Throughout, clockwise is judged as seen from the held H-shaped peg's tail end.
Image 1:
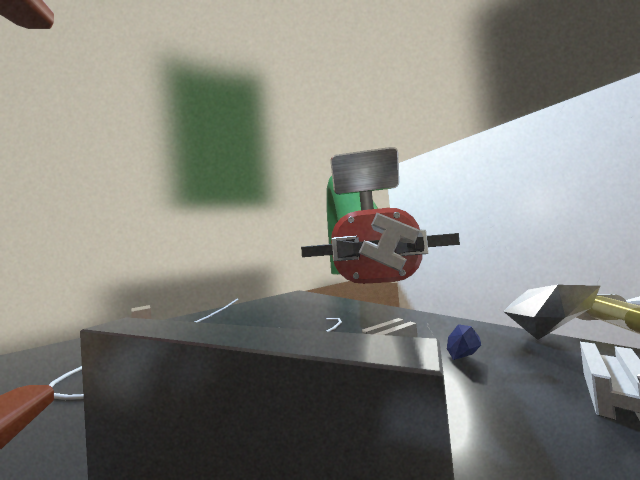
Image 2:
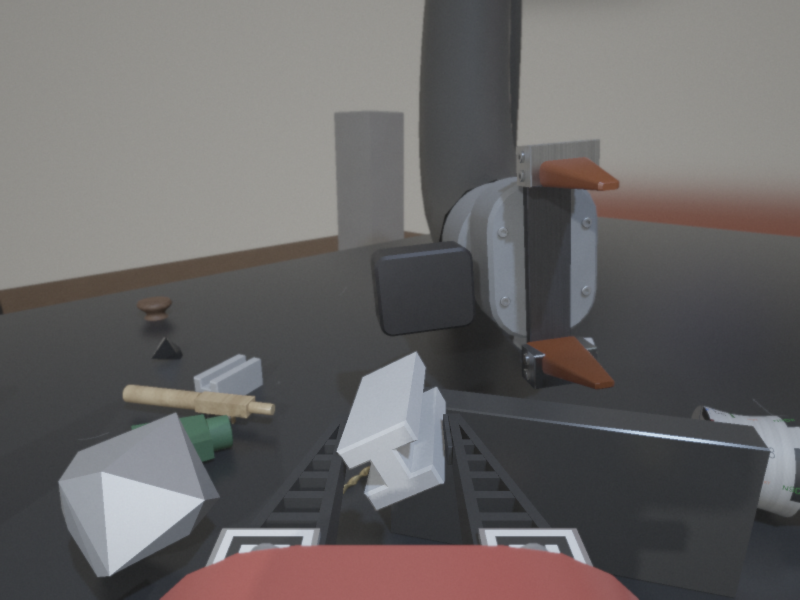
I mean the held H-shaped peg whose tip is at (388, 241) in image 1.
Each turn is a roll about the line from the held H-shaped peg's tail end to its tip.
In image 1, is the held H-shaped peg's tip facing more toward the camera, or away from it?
toward

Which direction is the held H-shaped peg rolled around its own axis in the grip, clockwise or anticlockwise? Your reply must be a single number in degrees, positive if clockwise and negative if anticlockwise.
-29
